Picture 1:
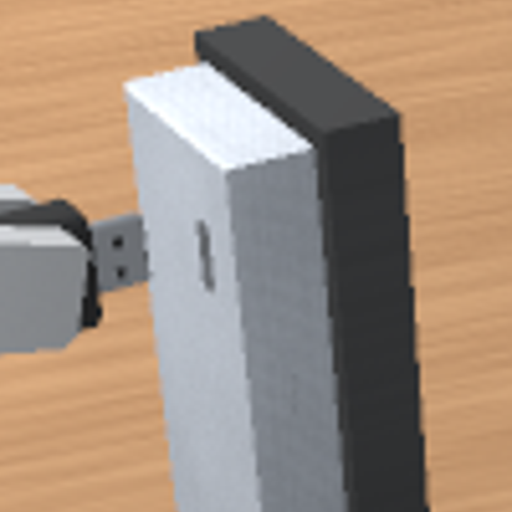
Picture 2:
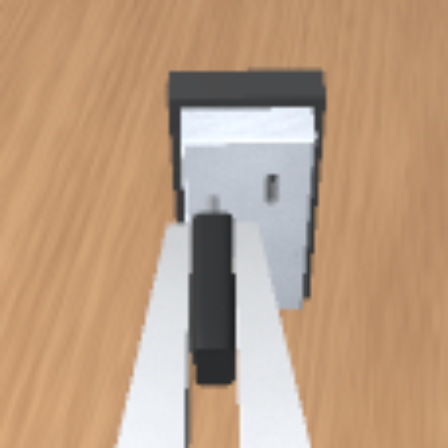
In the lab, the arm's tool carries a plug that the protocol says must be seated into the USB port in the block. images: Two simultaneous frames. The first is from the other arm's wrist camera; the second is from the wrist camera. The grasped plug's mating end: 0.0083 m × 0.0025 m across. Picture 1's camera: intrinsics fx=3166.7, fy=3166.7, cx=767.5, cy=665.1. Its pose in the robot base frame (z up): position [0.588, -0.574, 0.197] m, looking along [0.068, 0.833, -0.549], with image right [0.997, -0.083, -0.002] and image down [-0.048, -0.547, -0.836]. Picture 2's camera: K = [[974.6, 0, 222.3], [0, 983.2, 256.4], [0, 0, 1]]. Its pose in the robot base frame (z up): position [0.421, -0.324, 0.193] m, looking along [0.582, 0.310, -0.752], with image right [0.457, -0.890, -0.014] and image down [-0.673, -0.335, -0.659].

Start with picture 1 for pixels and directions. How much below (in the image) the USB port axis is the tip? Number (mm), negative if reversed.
-2.8
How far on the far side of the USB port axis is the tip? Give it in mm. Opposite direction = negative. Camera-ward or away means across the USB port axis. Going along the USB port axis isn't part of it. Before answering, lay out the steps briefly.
Picture 1: tip at (143, 246), USB port at (206, 257)
Picture 2: tip at (212, 208), USB port at (272, 188)
Let g be the gap along the axis, d the offset away from picture 1's camera, and s the offset downward in picture 1
s ≈ -2.8 mm
In picture 1 it looks 6.2 mm out along the axis: 0.94 g + 0.33 d = 6.2
In picture 2 it looks -12.7 mm across the axis (right is positive): -0.92 d + 0.39 s = -12.7
Solving: g = 2.2 mm, d = 12.6 mm
Final answer: 12.6
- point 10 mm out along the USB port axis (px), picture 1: (118, 280)
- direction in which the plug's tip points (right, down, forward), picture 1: [0.84, -0.30, 0.45]
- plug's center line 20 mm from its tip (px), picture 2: (213, 282)
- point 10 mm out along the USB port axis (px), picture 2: (274, 224)
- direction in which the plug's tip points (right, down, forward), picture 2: [-0.02, -0.75, 0.66]
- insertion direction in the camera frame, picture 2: [-0.02, -0.75, 0.66]
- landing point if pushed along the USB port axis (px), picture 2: (212, 201)
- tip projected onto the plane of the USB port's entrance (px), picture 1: (161, 241)
